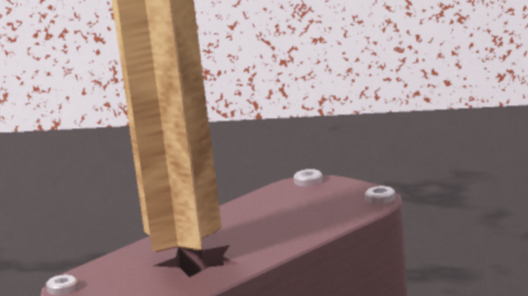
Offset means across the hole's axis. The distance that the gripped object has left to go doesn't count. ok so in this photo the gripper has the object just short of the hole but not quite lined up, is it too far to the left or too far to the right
too far to the left
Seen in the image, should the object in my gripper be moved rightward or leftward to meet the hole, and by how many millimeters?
Rightward, 2 mm
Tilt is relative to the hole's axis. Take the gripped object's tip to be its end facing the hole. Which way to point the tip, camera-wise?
Toward the camera.
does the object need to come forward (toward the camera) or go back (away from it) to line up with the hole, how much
forward, 2 mm
